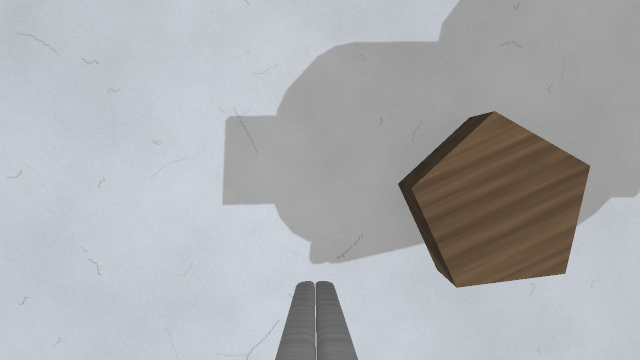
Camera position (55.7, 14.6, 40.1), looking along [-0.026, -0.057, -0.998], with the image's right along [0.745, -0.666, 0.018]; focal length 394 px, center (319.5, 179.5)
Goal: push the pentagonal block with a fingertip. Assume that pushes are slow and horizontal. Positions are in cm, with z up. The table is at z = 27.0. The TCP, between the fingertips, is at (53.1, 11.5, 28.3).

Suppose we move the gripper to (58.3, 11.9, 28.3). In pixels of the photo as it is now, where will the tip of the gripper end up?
(436, 166)

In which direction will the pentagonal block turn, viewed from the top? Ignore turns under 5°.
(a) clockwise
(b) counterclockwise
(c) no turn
a

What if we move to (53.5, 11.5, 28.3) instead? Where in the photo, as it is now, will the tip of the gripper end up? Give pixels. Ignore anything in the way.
(325, 279)

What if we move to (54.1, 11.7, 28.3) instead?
(337, 263)

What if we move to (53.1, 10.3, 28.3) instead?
(342, 317)
